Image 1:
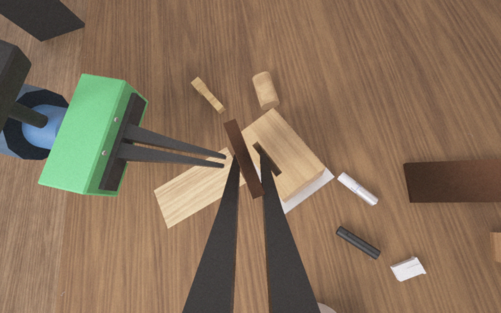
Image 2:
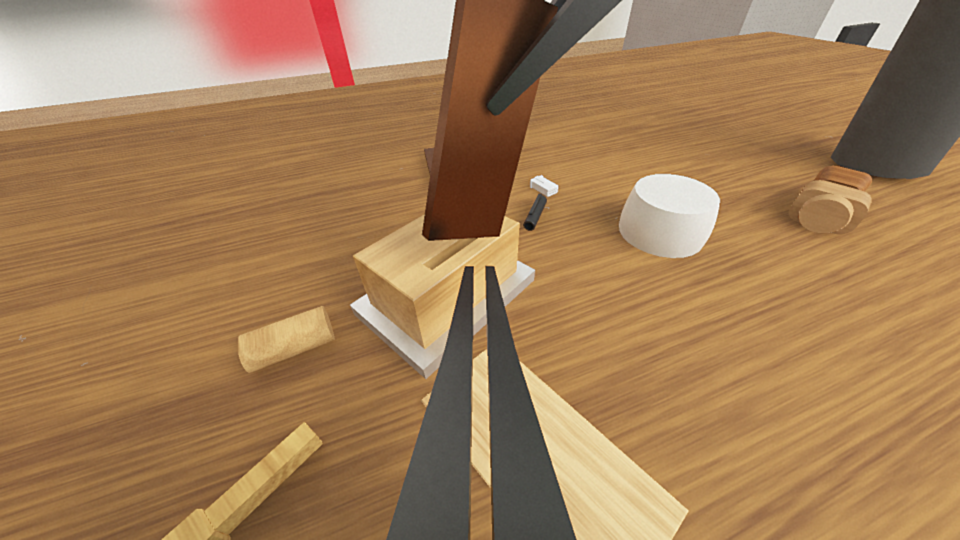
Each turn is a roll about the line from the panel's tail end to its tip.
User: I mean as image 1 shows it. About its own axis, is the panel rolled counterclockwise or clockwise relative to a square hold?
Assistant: counterclockwise

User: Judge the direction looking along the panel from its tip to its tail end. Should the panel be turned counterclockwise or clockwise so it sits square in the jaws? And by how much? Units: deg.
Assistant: counterclockwise, 21 degrees

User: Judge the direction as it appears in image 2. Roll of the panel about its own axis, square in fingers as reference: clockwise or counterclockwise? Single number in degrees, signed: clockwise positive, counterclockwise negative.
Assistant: -21
